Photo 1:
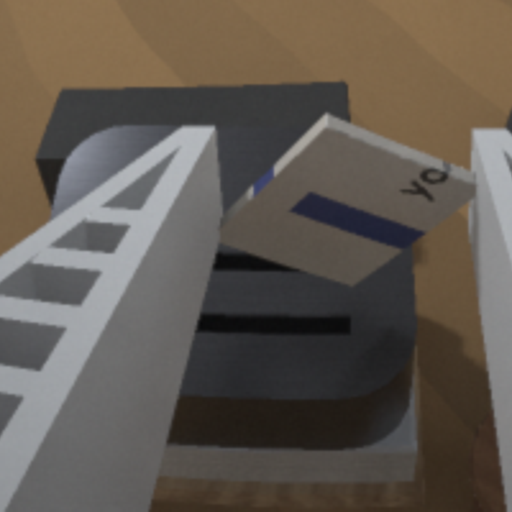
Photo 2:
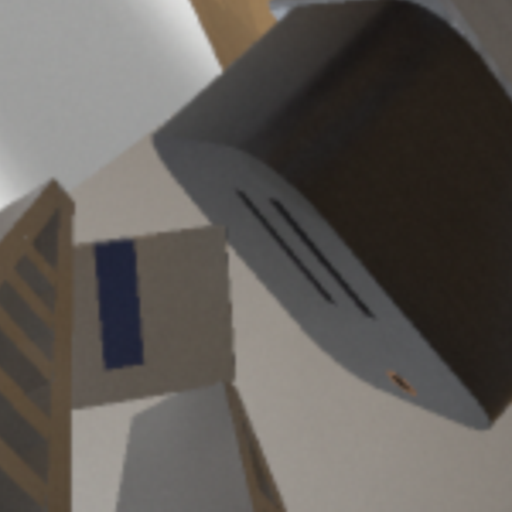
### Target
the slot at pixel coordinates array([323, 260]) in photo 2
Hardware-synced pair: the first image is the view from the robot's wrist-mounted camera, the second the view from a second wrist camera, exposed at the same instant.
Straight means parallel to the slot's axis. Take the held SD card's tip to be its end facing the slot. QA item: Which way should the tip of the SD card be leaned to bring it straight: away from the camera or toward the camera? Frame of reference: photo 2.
The tip should be leaned 15° toward the camera.
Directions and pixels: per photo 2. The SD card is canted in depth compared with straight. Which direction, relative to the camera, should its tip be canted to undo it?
Toward the camera
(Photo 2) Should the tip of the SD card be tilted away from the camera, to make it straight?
No
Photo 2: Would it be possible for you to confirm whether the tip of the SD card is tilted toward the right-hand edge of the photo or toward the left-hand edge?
It is tilted toward the right-hand edge.
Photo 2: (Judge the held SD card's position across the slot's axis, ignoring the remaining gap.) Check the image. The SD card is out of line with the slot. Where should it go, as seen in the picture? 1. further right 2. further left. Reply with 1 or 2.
1
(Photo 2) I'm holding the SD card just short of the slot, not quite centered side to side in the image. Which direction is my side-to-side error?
Leftward.
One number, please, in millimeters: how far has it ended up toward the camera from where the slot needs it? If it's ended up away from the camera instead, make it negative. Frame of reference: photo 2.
-3 mm
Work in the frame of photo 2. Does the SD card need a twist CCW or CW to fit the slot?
It needs a 2° twist CCW.
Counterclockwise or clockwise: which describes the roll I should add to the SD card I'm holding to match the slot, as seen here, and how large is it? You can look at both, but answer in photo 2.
Counterclockwise, 2°.
